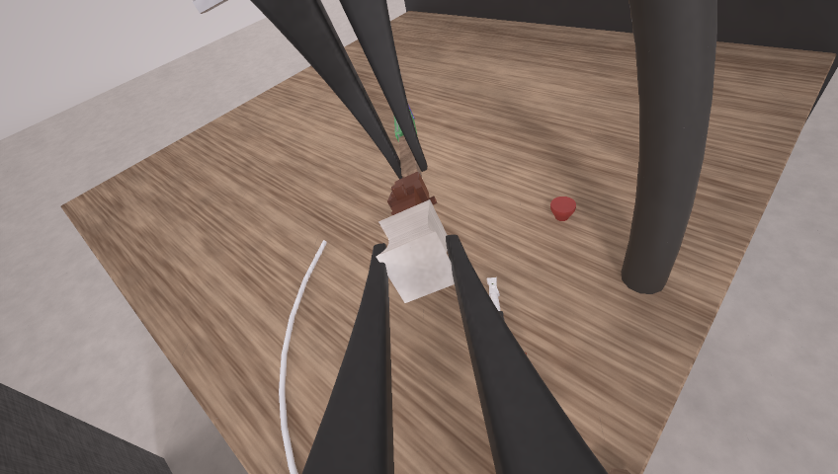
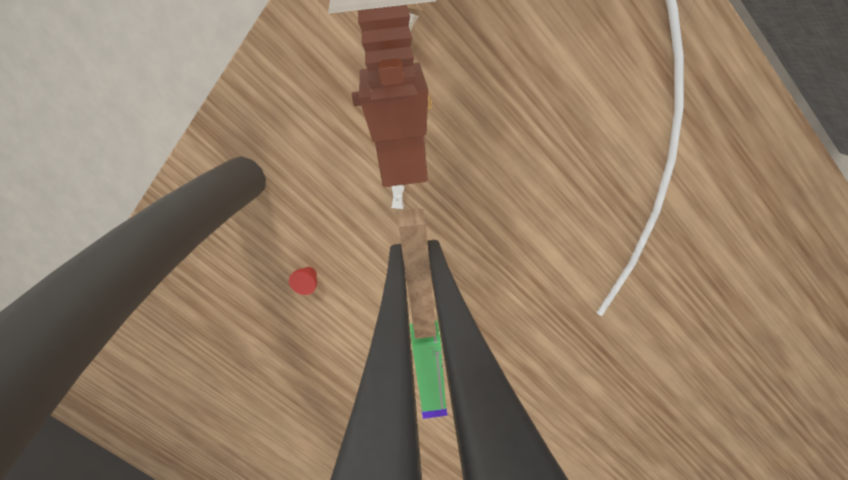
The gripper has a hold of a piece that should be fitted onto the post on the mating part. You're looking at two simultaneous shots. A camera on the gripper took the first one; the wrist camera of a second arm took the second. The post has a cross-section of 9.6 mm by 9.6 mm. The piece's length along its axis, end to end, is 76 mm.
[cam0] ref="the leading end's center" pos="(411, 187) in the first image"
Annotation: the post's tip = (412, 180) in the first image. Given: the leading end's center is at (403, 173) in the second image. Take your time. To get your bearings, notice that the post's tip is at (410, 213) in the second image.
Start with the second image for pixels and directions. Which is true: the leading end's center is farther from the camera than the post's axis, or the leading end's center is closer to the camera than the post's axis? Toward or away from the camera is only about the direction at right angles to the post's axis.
closer

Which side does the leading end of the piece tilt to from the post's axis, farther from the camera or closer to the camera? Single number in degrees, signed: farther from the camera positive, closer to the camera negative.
3.4

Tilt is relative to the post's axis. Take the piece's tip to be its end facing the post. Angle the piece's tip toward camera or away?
toward

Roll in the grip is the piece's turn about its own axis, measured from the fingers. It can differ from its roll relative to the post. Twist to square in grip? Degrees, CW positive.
+18.5°

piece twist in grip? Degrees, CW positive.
-18.5°
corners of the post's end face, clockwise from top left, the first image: (406, 178), (415, 174), (418, 182), (410, 185)
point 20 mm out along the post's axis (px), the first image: (414, 196)
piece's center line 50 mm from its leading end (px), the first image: (416, 234)
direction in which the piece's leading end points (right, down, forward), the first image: [-0.05, -0.51, 0.86]
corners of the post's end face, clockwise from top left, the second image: (402, 210), (417, 208), (419, 216), (403, 218)
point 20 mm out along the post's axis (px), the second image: (404, 163)
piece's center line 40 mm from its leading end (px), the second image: (386, 38)
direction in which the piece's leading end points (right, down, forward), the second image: [0.08, 0.75, 0.66]
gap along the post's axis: 19.1 mm
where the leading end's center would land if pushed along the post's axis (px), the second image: (409, 221)
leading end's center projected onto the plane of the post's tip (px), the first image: (409, 172)

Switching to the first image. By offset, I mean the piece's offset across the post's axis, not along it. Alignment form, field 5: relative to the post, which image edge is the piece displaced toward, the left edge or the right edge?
Left edge
